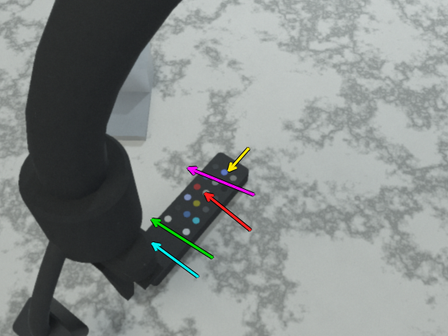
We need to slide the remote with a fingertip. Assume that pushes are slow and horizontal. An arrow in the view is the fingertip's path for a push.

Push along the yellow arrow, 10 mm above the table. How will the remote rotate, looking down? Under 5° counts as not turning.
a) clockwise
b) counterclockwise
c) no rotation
c
